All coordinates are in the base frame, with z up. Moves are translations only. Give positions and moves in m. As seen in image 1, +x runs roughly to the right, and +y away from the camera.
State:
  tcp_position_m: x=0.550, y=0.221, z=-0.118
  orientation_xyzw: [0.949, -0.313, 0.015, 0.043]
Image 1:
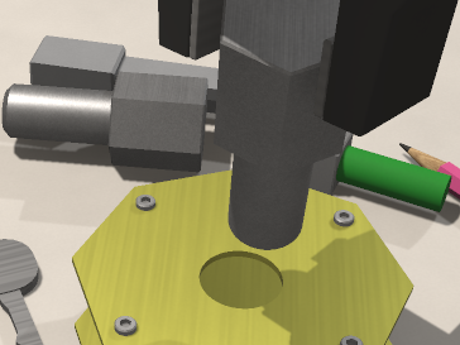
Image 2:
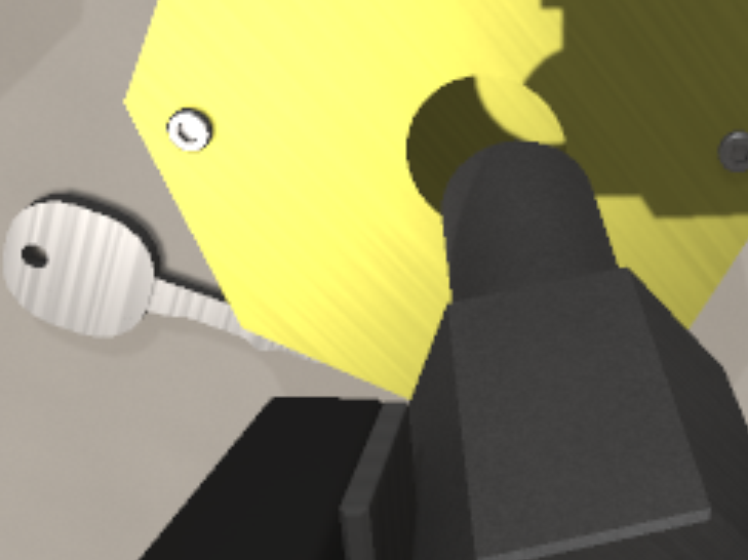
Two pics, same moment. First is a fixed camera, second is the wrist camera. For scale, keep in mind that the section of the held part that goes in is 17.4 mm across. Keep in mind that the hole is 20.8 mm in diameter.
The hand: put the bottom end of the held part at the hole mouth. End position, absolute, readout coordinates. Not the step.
x=0.546, y=0.223, z=-0.138
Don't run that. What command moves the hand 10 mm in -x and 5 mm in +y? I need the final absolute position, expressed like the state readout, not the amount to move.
x=0.540, y=0.226, z=-0.118
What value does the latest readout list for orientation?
[0.949, -0.313, 0.015, 0.043]
